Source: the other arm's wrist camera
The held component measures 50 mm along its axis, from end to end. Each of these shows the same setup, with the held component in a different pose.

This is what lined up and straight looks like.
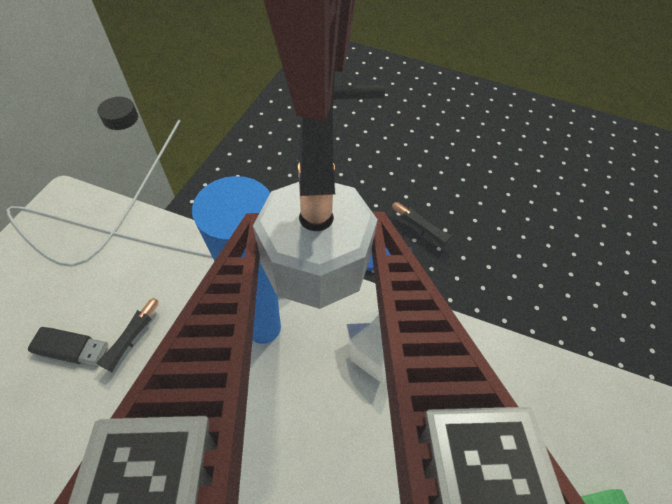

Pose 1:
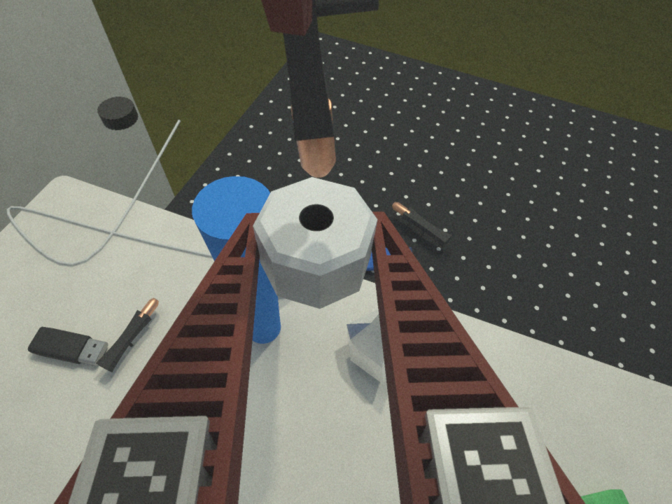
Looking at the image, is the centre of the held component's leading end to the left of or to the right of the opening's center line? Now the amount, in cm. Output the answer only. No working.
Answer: right, 0.1 cm
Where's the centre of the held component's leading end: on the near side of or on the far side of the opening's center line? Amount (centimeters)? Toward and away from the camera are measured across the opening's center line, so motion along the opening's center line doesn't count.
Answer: far side, 0.2 cm
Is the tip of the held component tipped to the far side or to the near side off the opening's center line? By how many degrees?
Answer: far side, 2 deg

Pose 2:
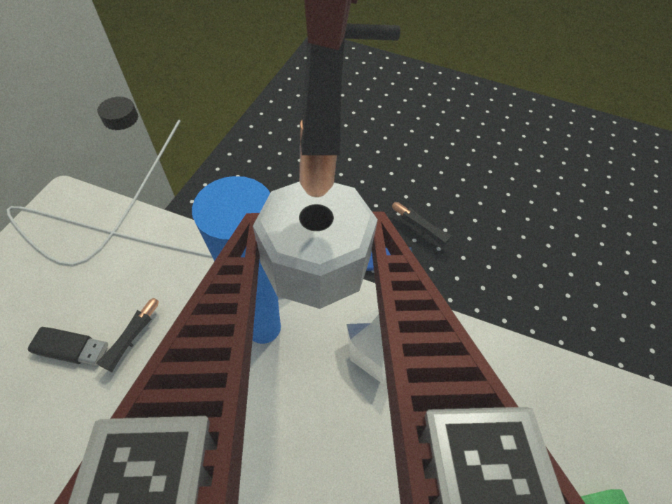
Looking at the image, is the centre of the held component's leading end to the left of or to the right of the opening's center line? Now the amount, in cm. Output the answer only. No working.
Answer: 0.0 cm
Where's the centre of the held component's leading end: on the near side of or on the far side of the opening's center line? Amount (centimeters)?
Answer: 0.0 cm
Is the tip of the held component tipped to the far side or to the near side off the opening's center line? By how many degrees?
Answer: near side, 5 deg

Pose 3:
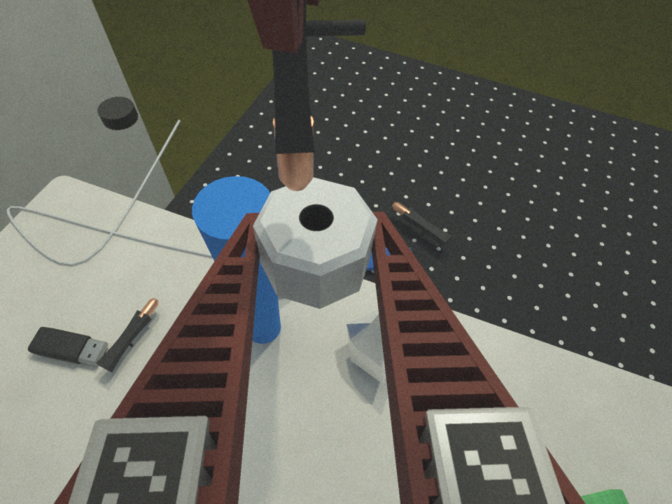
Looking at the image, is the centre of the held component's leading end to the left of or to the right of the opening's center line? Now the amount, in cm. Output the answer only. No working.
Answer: left, 0.4 cm
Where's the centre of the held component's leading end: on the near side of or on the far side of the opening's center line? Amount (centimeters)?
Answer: far side, 0.1 cm
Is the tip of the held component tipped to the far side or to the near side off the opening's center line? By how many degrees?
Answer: 0 deg

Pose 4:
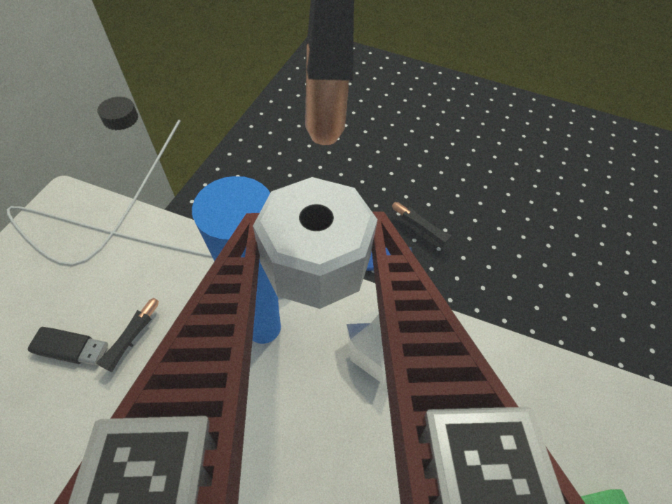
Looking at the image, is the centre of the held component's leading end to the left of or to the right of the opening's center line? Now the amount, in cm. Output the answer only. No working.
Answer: right, 0.1 cm
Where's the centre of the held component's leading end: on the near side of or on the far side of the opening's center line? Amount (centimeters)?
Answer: 0.0 cm
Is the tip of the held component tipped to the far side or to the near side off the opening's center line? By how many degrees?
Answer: near side, 12 deg

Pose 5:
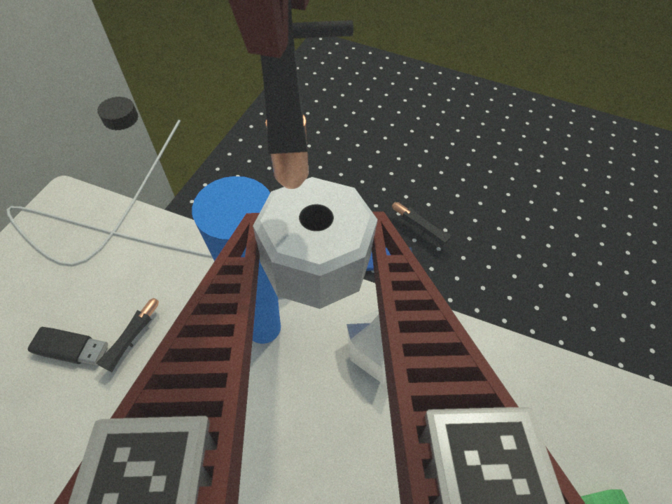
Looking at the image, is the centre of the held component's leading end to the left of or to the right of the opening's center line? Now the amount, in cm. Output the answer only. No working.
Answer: left, 0.5 cm
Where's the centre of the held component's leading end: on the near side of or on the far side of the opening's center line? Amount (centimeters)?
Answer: far side, 0.2 cm
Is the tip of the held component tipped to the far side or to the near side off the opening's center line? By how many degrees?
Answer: far side, 2 deg

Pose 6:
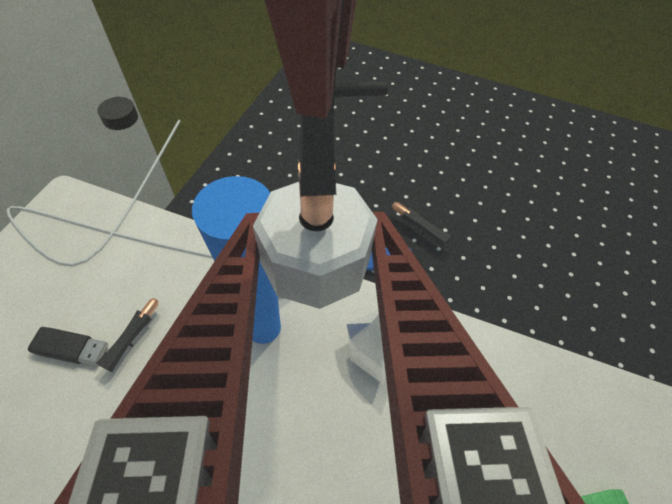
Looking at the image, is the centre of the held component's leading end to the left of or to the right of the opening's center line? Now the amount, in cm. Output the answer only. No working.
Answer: 0.0 cm
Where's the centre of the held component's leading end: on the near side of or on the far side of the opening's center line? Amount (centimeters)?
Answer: near side, 0.2 cm
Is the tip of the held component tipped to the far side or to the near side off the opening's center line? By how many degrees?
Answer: 0 deg

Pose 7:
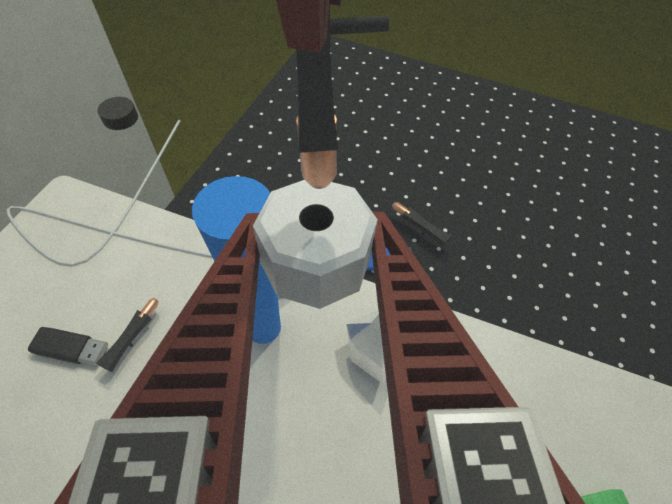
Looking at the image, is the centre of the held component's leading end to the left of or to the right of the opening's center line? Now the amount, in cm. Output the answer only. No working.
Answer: right, 0.1 cm
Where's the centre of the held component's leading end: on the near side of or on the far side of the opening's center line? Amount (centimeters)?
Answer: far side, 0.1 cm
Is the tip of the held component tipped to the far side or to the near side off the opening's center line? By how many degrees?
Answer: far side, 1 deg
